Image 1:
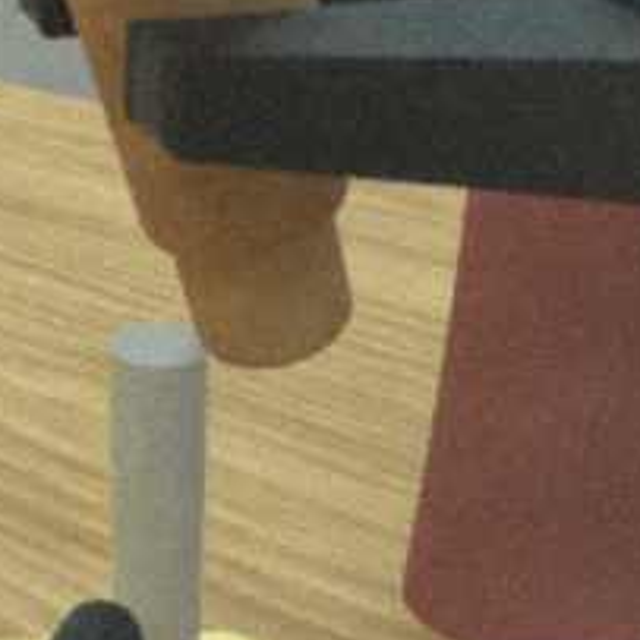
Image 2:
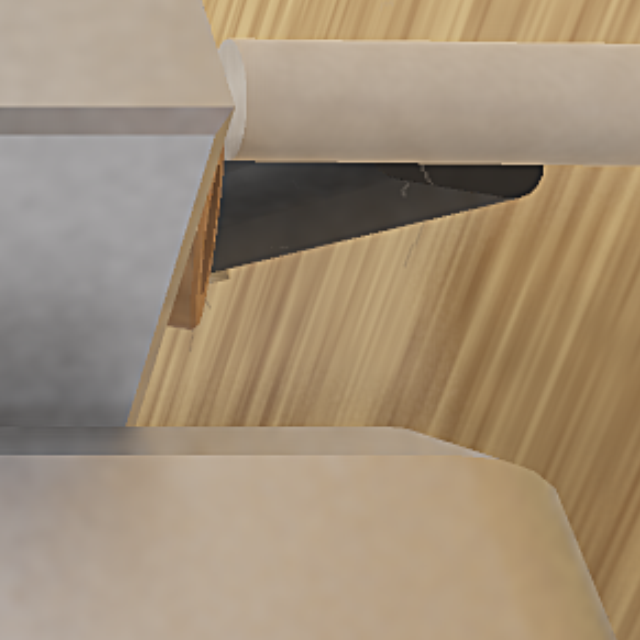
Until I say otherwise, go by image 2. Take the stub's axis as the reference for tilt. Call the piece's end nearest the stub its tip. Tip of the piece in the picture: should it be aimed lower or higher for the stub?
higher

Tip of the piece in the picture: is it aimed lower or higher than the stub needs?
lower

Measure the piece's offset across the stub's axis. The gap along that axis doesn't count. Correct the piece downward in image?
No

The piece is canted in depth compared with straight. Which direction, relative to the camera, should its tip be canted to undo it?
Away from the camera

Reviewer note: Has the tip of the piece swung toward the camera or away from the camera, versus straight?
The tip has swung 20° toward the camera.

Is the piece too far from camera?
No

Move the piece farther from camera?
Yes

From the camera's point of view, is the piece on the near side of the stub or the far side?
The near side.
